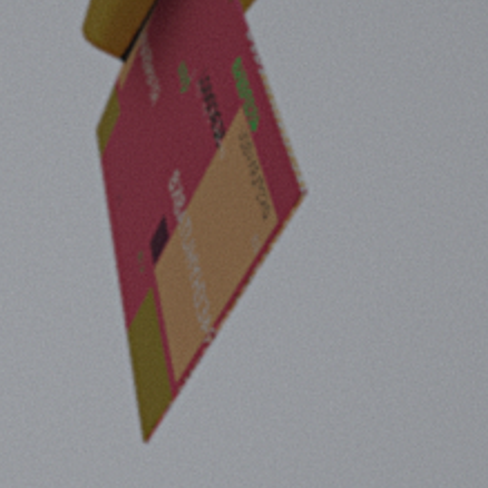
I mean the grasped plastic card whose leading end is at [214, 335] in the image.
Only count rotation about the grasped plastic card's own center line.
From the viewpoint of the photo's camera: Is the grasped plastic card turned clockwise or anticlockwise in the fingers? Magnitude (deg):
13.0° anticlockwise
